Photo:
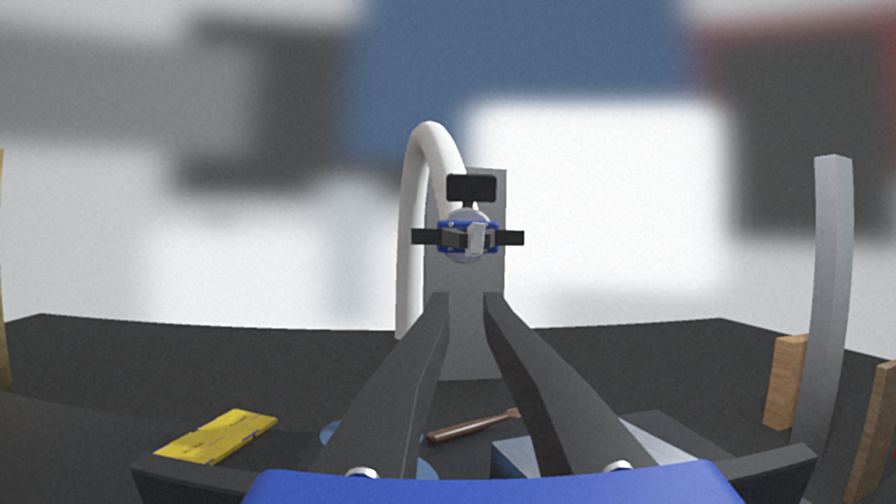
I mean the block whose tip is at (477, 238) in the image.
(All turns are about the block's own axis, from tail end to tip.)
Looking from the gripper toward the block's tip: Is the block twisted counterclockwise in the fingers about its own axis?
yes
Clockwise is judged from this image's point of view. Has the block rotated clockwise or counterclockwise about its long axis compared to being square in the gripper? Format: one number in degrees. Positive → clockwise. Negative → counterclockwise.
+5
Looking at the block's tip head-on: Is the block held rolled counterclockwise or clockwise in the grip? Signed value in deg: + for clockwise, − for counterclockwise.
+5
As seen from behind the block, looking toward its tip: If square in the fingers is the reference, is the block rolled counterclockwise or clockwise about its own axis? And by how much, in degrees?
counterclockwise, 5°
